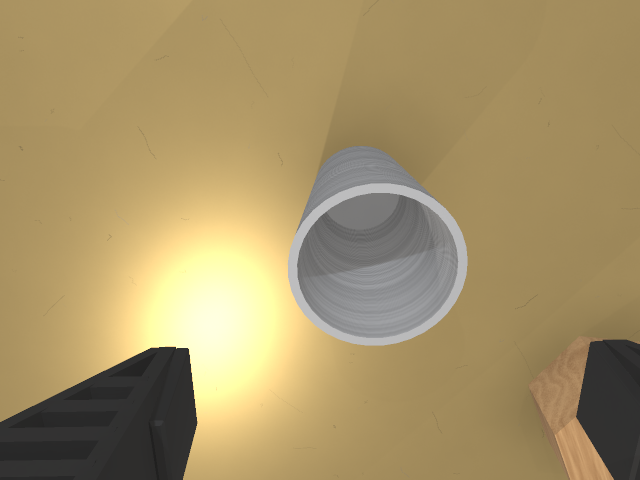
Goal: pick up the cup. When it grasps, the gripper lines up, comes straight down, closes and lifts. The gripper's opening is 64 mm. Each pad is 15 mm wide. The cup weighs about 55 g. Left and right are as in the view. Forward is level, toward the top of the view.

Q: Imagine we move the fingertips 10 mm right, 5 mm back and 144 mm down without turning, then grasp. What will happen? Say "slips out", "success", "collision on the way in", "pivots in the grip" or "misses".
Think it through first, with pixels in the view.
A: Open fingertips: [287, 169] and [453, 166]
Their height above the table: 70 mm
Way in: clear.
The fingers overlap it by 23 mm from their tips.
They meet a corner or a slope.
That's too steep for friction to hold.
Answer: slips out
